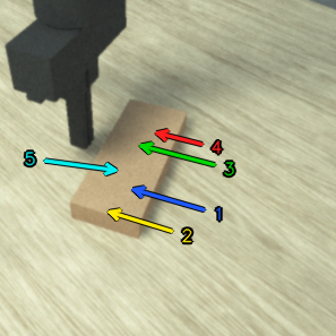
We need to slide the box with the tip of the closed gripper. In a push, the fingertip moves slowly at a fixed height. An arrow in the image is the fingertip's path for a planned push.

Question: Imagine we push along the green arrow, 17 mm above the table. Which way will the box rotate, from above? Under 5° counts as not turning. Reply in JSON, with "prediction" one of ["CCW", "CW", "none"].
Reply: {"prediction": "CCW"}

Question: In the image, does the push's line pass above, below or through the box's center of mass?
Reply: Above it

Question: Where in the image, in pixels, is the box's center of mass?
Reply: [133, 160]

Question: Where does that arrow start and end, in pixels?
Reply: From [214, 164] to [141, 145]
